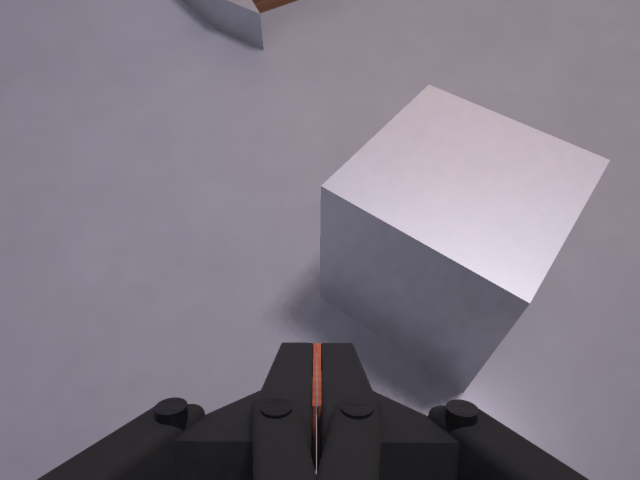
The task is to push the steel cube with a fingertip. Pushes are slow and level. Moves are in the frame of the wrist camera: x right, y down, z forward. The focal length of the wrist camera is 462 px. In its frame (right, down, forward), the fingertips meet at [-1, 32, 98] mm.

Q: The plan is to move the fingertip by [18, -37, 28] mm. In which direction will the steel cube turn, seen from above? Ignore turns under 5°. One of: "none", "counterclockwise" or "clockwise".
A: clockwise

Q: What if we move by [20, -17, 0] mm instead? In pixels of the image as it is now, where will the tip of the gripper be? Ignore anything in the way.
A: [410, 312]
